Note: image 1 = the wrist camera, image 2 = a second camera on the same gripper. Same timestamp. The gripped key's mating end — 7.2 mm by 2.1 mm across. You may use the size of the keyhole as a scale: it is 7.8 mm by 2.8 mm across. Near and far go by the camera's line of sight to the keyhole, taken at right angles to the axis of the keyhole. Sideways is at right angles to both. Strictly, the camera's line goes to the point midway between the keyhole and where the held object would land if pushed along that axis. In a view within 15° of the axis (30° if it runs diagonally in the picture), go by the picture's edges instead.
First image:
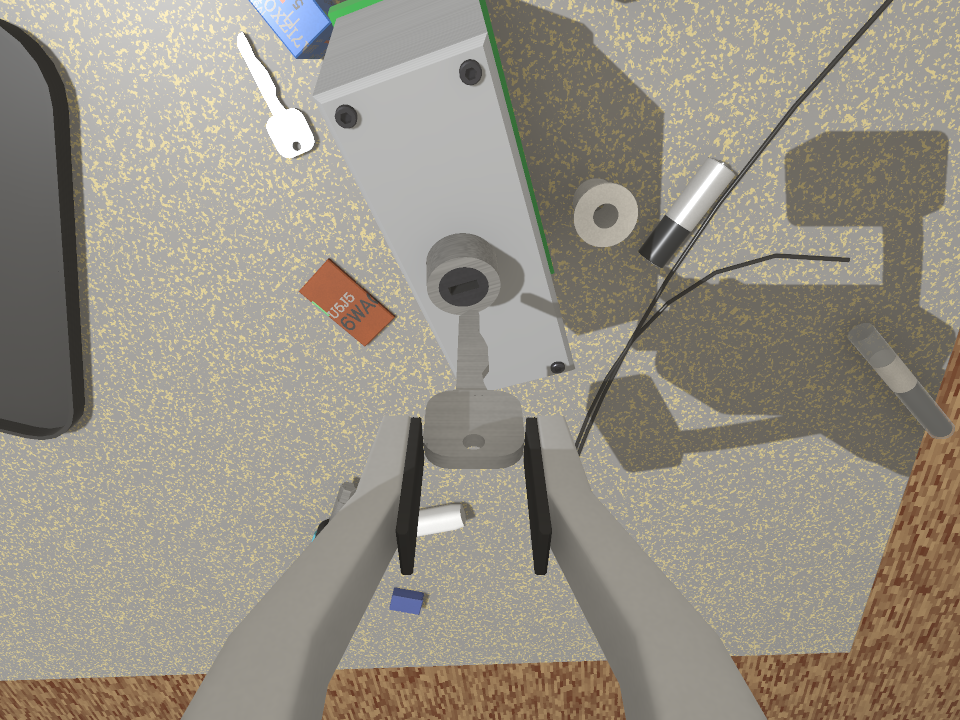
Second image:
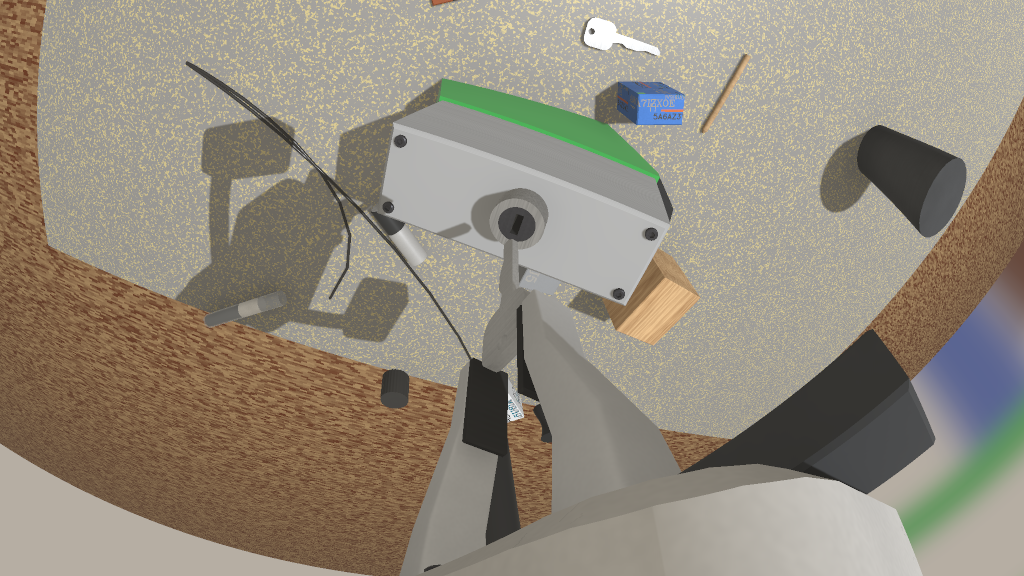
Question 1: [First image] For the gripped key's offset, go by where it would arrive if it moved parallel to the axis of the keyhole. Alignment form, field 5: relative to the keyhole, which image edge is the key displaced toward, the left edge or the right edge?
Right edge
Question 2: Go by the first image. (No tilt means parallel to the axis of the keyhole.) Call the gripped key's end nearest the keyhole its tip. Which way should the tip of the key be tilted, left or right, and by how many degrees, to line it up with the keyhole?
Left, 3 degrees
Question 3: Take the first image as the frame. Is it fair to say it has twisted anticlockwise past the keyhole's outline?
No
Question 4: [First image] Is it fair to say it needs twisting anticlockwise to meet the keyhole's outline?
Yes
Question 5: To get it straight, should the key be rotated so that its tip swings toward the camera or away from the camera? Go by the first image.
Toward the camera
